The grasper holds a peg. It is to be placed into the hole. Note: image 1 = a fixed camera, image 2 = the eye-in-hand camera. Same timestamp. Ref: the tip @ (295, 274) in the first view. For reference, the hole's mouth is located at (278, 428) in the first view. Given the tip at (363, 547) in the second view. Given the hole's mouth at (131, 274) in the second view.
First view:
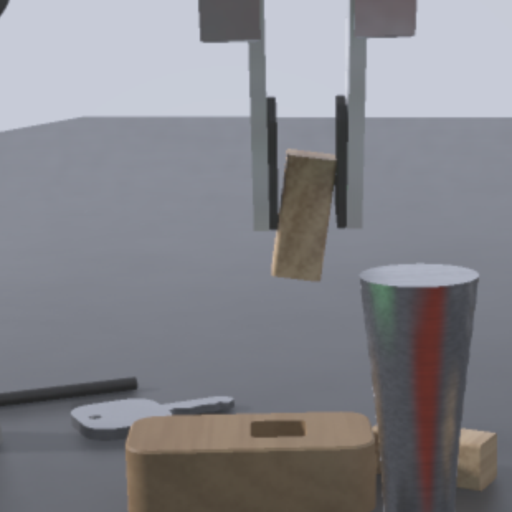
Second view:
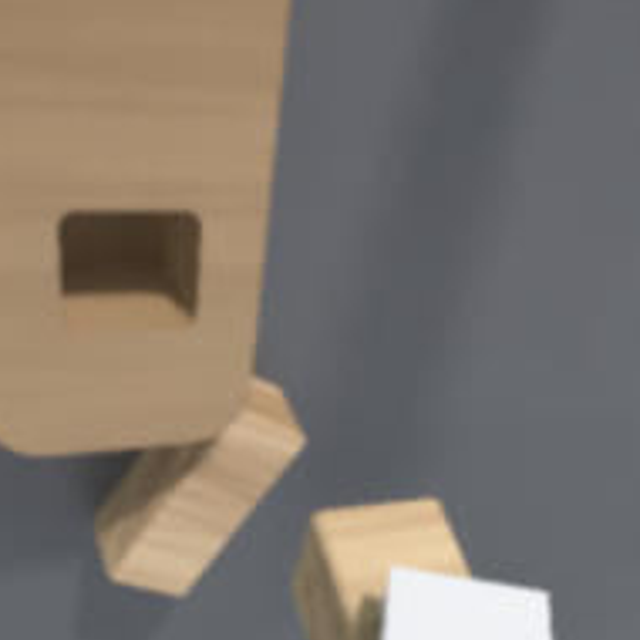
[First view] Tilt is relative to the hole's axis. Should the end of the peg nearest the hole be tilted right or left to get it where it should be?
right

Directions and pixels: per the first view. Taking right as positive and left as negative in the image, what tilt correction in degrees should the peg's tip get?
9°

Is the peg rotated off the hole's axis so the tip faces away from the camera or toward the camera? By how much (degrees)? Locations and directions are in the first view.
away, 1 degree

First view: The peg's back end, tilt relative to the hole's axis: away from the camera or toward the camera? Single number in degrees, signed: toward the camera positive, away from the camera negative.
1

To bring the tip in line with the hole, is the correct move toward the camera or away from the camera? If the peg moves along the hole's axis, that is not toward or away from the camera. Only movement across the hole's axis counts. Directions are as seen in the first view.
toward

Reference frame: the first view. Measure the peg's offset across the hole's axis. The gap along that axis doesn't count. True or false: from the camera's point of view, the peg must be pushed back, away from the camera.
False
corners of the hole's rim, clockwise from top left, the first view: (250, 421), (305, 419), (307, 436), (250, 437)
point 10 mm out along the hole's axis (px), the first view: (277, 390)
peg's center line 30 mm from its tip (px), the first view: (311, 159)
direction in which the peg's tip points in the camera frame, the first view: [-0.12, 0.97, 0.23]
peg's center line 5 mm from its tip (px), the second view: (380, 590)
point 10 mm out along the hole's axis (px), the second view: (155, 331)
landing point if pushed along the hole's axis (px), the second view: (245, 314)
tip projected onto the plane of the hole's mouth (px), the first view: (298, 413)

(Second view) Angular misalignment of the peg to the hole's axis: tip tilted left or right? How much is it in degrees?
right, 5 degrees

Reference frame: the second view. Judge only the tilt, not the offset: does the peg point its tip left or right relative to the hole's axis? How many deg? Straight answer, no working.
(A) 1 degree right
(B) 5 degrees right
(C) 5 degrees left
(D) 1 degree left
B

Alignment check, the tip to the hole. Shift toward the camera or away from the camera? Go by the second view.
toward

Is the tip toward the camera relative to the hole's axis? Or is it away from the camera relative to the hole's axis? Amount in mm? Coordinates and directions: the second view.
away, 10.2 mm
